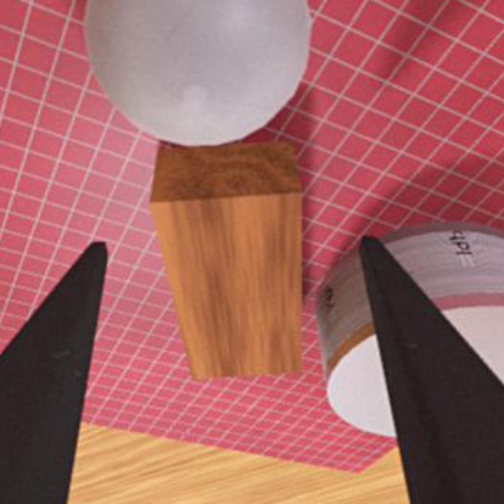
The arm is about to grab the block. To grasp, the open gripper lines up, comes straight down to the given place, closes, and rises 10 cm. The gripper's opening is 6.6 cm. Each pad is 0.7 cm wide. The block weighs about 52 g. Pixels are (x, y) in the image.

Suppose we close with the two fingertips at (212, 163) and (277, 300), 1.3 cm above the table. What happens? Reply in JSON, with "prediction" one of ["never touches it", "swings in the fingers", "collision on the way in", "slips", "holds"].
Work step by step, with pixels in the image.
Way in: a finger hits the block at (271, 326).
Answer: {"prediction": "collision on the way in"}
